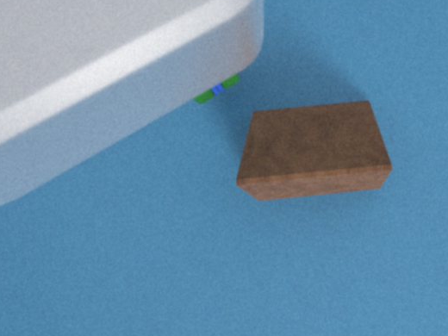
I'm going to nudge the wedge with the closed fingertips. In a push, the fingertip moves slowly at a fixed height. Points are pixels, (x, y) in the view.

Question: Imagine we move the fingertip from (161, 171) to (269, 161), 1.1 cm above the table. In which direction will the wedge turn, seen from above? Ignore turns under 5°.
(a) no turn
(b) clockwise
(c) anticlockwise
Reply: a
